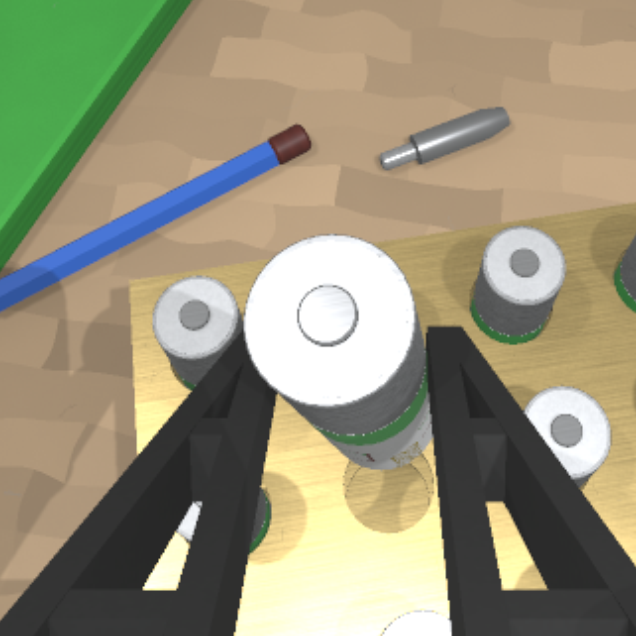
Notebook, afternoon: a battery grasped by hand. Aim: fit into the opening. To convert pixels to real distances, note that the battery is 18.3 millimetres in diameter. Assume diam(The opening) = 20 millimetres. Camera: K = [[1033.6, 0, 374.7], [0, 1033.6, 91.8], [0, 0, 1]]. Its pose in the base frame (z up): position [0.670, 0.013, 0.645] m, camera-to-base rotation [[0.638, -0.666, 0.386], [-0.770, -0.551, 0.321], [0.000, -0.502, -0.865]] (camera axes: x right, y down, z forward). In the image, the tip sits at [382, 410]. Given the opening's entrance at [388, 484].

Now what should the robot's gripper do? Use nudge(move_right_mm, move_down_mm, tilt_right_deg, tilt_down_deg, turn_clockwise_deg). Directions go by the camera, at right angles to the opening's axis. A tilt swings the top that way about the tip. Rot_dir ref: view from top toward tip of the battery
nudge(1.8, -0.1, 5, -5, 0)
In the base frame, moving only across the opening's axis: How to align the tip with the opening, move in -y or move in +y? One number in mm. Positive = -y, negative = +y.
+1.3
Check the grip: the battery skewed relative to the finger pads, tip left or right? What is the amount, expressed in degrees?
right, 5.3 deg
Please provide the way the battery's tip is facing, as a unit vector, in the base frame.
[0.12, -0.02, -0.99]
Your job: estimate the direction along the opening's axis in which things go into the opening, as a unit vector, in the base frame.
[0.00, 0.00, -1.00]
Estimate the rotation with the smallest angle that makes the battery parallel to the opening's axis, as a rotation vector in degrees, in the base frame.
[1, 7, 0]
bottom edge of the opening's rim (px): [388, 533]
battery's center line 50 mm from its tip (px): [345, 346]
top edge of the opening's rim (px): [388, 437]
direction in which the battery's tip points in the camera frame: [0.09, 0.43, 0.90]
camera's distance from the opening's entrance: 24.3 cm
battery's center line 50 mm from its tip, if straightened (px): [384, 311]
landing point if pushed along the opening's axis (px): [380, 485]
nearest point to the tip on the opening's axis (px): [393, 409]
